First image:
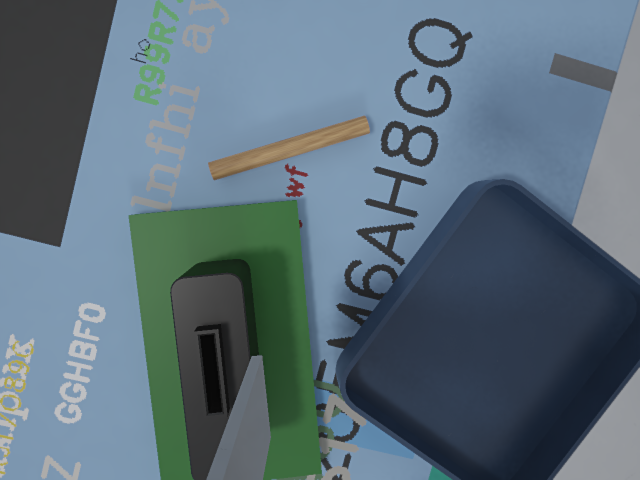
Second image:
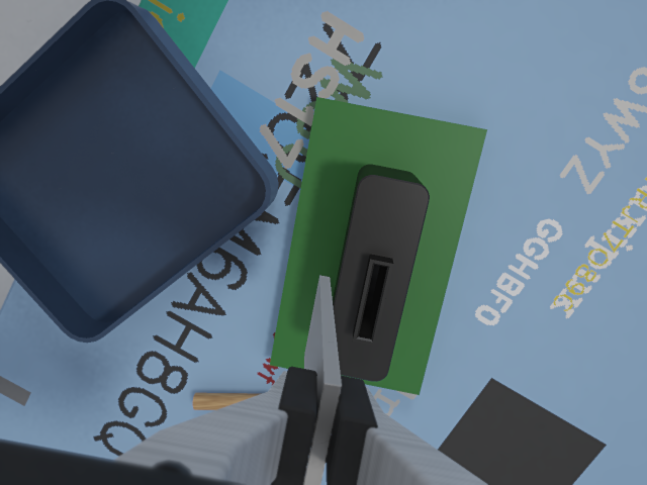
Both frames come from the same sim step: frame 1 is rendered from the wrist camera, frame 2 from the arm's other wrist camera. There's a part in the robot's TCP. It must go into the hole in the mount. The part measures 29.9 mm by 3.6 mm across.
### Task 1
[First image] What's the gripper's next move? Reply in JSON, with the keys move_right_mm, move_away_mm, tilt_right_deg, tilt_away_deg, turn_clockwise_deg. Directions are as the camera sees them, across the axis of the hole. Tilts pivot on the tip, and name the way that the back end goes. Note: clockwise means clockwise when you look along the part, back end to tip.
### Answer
{"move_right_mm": -20.0, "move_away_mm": 6.5, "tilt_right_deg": 3, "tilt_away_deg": -4, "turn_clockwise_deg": 0}
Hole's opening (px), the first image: (210, 374)
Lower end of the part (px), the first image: (261, 396)
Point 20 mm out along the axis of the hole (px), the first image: (203, 394)
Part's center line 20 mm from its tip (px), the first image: (254, 425)
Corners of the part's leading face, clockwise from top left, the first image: (251, 355), (262, 355), (270, 436), (260, 437)
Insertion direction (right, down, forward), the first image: [-0.07, -0.09, 0.99]
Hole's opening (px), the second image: (372, 303)
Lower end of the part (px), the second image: (316, 315)
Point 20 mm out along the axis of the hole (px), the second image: (374, 322)
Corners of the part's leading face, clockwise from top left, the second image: (319, 275), (329, 276), (314, 355), (304, 353)
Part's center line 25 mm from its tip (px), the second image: (317, 343)
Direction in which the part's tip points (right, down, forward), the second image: [-0.02, -0.20, 0.98]
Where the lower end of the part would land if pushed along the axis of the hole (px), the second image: (322, 291)
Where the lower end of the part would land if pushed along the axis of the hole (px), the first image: (264, 370)

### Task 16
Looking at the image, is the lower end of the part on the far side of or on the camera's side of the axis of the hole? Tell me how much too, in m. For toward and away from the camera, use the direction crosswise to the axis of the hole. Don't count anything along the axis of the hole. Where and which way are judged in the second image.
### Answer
0.0035 m to the camera's side

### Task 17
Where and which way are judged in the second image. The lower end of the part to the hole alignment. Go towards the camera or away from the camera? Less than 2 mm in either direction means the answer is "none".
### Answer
Away
